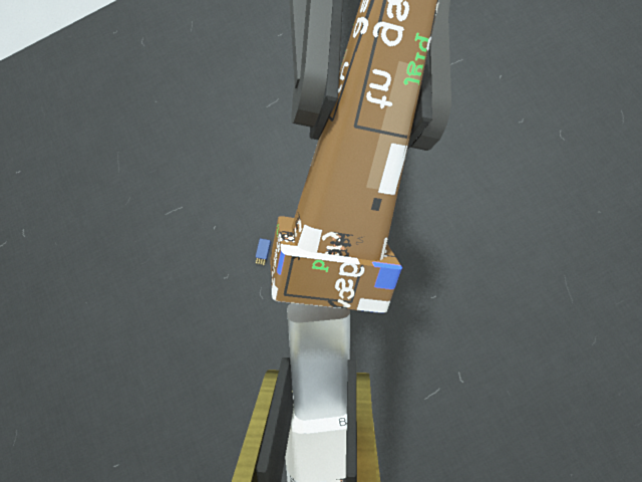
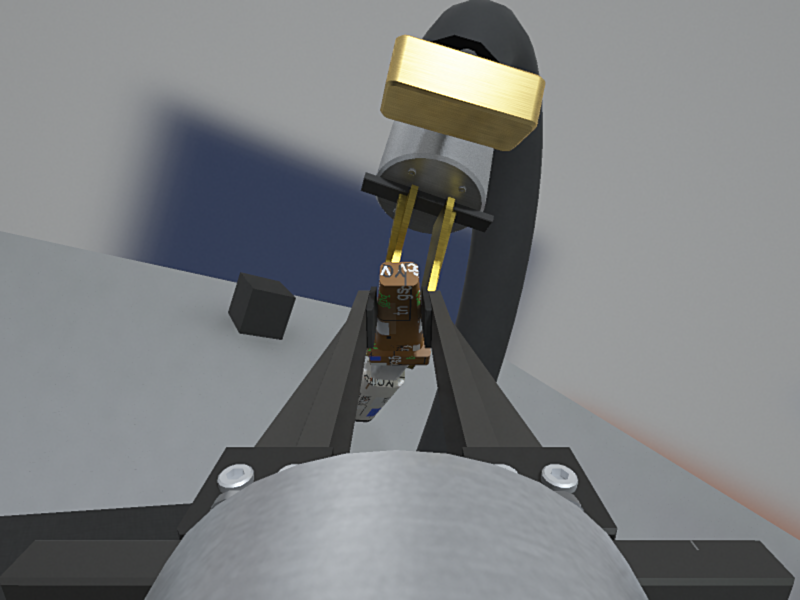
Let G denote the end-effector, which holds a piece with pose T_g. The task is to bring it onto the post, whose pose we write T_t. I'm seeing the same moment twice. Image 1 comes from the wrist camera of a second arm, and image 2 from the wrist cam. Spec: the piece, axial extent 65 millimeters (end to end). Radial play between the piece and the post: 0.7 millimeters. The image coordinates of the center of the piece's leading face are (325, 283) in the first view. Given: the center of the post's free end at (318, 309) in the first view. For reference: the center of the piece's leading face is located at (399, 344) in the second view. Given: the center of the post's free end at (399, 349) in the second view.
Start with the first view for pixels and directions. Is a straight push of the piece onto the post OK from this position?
No. Tilt the piece's tail end 14° left, pivoting on its leading end. Move the piece 2.0 mm left and 0.7 mm toward the camera. Then push it straight on.
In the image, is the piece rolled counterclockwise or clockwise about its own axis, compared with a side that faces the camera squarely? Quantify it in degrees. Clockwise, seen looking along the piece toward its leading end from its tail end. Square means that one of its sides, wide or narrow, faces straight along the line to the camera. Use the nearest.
16° counterclockwise
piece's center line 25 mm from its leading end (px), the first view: (349, 192)
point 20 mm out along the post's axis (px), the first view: (316, 241)
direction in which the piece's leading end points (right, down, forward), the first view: [-0.22, 0.89, 0.41]
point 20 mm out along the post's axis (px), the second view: (410, 334)
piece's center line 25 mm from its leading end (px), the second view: (399, 322)
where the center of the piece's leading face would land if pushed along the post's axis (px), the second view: (395, 350)
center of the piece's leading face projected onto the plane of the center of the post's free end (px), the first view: (325, 308)
